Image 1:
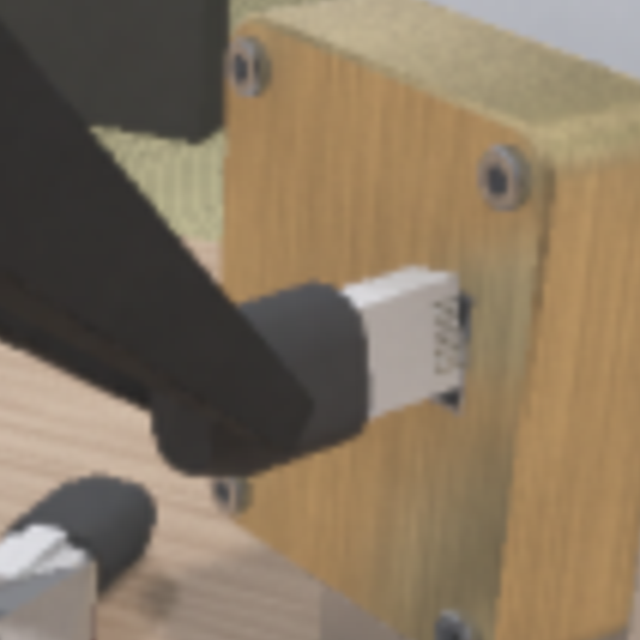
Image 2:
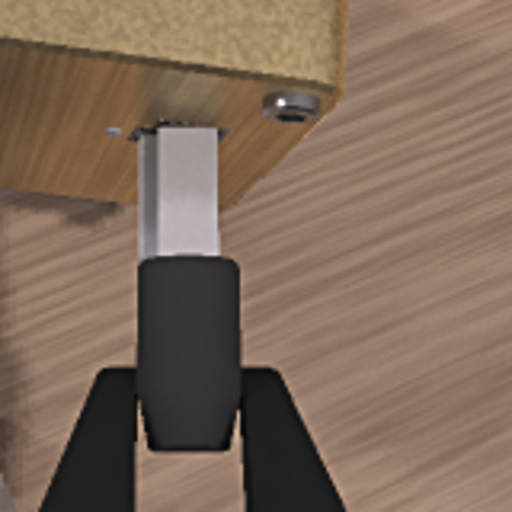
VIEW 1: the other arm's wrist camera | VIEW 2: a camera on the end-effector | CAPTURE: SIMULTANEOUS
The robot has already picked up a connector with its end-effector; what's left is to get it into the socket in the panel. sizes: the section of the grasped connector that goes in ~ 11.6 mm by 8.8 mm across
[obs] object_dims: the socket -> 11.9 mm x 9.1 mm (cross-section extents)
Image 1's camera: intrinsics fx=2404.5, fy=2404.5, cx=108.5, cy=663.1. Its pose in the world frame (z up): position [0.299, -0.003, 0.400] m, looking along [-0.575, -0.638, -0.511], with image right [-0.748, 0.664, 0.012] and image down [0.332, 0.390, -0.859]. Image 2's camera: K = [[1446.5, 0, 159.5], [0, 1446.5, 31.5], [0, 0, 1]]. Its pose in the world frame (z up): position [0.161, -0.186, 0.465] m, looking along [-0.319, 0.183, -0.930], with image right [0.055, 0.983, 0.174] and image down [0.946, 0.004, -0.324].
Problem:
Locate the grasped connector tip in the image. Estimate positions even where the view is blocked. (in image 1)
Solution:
[439, 325]
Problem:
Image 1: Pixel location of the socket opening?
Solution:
[441, 344]
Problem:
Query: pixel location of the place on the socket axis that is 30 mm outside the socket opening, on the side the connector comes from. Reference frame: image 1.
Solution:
[205, 408]
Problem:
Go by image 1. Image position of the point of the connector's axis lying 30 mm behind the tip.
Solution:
[218, 399]
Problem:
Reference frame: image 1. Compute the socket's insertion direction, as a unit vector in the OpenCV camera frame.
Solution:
[0.84, -0.27, 0.48]
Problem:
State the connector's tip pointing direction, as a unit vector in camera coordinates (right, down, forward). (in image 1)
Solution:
[0.78, -0.31, 0.54]
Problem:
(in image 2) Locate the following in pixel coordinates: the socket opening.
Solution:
[184, 140]
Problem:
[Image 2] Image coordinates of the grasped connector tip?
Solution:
[187, 139]
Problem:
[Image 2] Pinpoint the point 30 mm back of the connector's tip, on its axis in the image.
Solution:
[188, 402]
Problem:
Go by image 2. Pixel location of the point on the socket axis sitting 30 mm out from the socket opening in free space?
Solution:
[162, 397]
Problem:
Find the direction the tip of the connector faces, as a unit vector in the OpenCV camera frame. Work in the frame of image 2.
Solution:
[0.00, -0.95, 0.33]
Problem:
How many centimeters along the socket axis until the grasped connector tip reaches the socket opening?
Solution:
0.05 cm
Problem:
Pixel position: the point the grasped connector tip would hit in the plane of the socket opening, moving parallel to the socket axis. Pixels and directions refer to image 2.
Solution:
[187, 135]
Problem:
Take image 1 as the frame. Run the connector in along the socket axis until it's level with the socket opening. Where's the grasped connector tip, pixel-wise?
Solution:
[442, 324]
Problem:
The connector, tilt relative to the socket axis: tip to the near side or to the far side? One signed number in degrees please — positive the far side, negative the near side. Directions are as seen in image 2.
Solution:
-1
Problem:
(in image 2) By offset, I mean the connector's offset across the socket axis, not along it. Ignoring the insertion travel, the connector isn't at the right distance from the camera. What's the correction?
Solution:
Move it farther from the camera.
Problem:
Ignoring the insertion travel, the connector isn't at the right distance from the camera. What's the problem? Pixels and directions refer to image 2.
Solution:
It's too close to the camera.
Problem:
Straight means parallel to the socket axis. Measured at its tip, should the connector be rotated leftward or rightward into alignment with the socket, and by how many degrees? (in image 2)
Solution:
Rightward, 5°
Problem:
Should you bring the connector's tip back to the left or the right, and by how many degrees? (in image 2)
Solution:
The right, 5°
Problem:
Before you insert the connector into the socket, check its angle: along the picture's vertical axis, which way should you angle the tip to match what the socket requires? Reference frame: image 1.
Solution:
Down
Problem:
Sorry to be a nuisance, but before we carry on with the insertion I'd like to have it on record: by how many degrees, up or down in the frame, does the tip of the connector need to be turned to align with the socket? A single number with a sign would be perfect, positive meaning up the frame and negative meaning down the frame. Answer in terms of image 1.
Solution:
-3°
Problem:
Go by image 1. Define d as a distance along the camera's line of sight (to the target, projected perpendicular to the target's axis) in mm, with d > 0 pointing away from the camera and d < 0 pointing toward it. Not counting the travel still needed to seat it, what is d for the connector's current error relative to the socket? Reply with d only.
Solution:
-1.1
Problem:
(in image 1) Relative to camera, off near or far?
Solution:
Near
